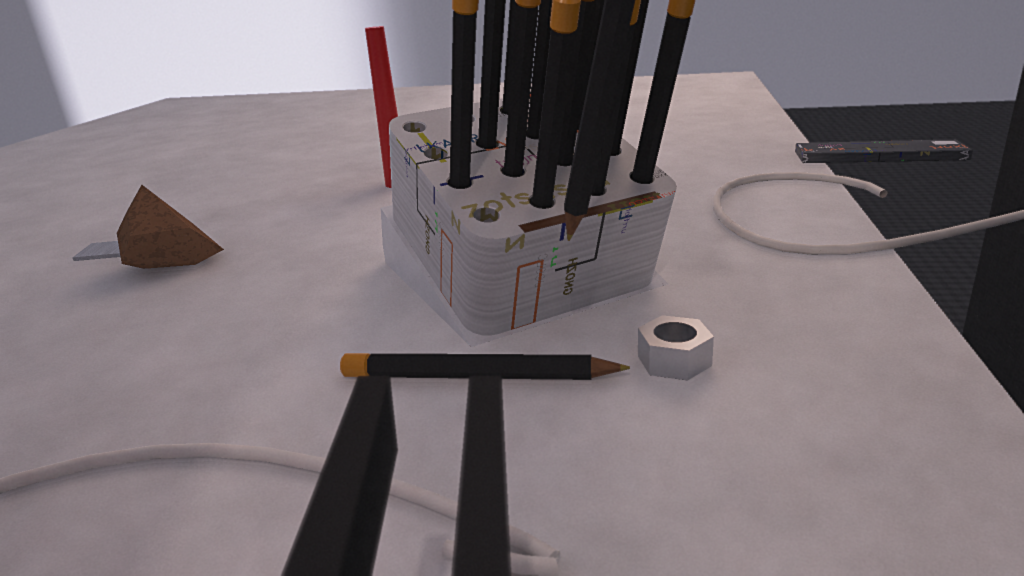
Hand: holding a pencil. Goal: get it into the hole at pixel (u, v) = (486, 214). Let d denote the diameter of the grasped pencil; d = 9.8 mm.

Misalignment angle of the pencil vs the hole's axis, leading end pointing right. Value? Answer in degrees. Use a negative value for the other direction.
-2
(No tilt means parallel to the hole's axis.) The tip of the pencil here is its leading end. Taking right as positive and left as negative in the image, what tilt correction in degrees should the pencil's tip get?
2°
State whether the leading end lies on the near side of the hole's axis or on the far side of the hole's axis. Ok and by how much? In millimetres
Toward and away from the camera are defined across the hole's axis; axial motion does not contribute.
Near side, 17.0 mm
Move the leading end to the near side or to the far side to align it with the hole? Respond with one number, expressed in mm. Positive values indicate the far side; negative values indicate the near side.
17.0
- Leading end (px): (568, 240)
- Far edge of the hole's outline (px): (488, 206)
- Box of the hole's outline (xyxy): [473, 206, 499, 221]
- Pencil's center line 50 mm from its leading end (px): (593, 124)
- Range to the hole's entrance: 28.9 cm
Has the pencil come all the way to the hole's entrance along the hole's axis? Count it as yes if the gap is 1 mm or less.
No
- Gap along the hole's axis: 3.7 mm
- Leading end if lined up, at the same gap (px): (487, 206)
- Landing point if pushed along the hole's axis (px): (567, 247)
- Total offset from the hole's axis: 37.8 mm
